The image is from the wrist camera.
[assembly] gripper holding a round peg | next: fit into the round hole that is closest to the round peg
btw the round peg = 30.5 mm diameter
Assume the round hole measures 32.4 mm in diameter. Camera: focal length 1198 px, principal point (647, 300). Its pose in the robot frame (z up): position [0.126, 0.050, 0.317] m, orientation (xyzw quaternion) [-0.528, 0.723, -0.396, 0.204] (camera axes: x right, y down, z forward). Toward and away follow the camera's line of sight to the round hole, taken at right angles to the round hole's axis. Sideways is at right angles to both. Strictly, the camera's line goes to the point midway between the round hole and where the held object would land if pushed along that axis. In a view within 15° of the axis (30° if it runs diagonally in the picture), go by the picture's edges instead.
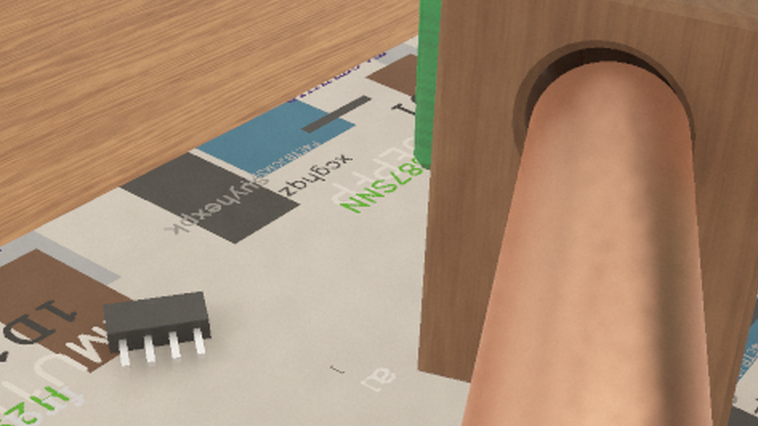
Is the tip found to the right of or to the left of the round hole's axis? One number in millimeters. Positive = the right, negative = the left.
1.5
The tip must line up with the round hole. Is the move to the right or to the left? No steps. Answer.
Left
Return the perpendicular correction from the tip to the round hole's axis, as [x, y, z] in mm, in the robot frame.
[1.1, 2.0, -1.7]
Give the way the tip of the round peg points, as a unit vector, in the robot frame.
[0.92, -0.38, -0.12]
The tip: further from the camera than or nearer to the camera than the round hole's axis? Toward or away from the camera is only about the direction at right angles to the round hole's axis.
Nearer
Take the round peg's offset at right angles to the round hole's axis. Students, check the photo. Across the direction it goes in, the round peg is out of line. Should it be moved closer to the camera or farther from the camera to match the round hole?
Farther
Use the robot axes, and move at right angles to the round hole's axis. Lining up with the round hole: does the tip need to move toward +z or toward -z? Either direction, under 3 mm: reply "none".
none
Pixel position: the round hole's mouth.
(602, 131)
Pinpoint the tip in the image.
(609, 135)
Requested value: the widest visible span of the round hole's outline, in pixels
167 px
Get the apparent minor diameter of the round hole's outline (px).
151 px
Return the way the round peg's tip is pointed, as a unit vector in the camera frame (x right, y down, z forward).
[0.00, -0.51, 0.86]
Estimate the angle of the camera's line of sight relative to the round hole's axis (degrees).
25°
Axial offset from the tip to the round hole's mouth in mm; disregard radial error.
4.8 mm
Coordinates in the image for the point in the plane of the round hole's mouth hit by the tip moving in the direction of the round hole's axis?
(615, 126)
